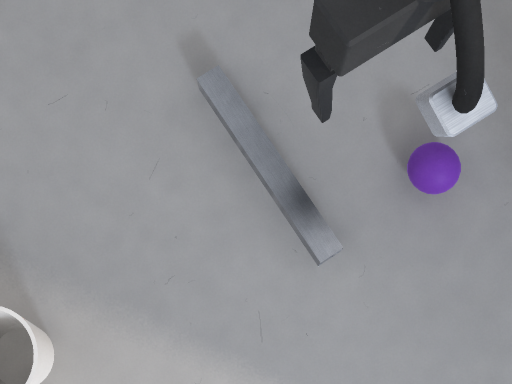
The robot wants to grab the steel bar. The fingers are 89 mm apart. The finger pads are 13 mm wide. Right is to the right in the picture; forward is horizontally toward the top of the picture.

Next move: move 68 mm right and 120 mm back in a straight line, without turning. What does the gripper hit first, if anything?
Nothing
